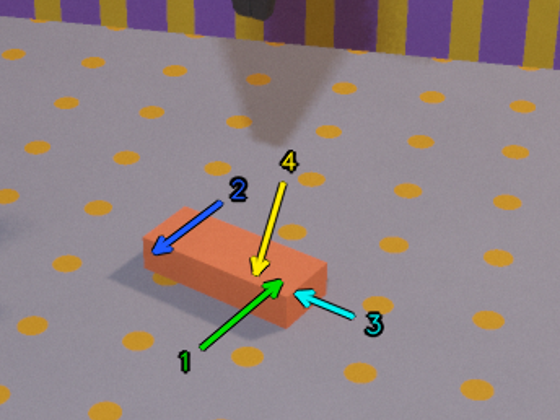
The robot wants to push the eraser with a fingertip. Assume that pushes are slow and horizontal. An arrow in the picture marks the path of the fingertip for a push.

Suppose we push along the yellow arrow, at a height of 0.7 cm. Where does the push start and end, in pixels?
From (282, 184) to (256, 272)

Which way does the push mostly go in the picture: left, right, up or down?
down

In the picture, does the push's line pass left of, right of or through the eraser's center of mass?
Right of it

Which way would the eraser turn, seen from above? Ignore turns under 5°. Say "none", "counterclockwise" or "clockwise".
clockwise
